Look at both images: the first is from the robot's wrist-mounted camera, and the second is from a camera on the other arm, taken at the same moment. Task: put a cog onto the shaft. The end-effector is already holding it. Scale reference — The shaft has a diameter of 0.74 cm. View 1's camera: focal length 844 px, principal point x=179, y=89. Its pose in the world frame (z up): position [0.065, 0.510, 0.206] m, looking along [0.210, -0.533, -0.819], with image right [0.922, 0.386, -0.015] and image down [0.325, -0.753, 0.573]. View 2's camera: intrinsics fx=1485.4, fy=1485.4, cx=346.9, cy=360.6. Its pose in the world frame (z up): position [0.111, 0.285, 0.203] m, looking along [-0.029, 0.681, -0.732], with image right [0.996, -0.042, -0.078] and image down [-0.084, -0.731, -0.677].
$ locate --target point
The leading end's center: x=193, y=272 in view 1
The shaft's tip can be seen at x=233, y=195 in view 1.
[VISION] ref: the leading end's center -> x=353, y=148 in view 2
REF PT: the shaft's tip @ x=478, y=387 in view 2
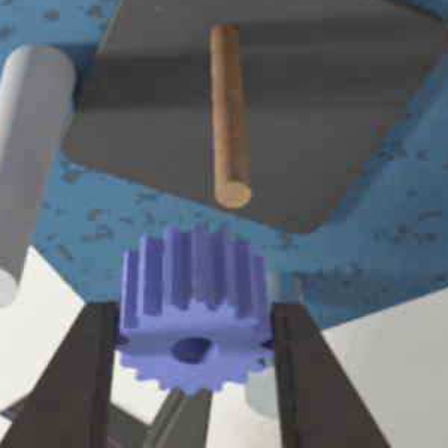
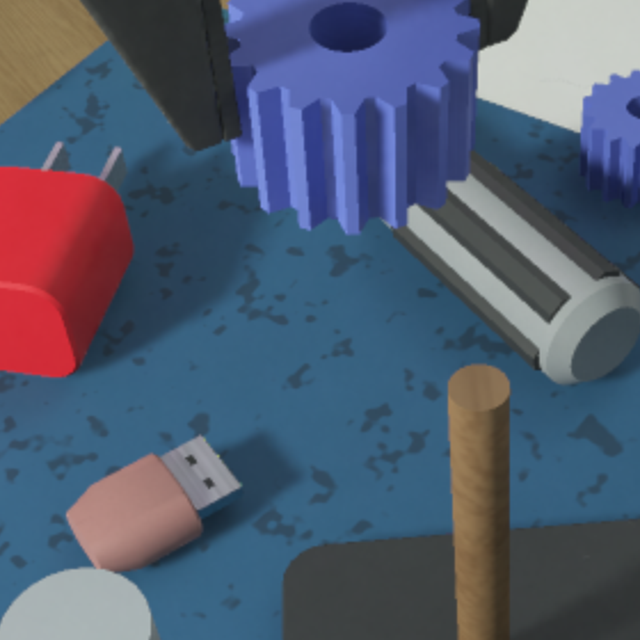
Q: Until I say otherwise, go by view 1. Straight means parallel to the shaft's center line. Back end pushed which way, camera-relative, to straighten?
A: Toward the camera.
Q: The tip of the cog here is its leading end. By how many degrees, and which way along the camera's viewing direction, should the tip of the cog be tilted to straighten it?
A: 4° away from the camera
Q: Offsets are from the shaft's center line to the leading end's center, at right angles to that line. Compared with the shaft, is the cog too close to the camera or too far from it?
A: Too close
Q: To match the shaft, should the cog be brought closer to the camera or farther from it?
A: Farther
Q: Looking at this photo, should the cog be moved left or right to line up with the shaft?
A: It should be moved right.
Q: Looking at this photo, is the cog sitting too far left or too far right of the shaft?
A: It's sitting too far left.
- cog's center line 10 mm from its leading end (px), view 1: x=193, y=320
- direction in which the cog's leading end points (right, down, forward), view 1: [0.00, -0.63, 0.78]
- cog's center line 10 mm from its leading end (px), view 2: x=350, y=73
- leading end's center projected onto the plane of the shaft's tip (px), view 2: x=373, y=355
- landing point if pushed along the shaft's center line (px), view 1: x=193, y=155
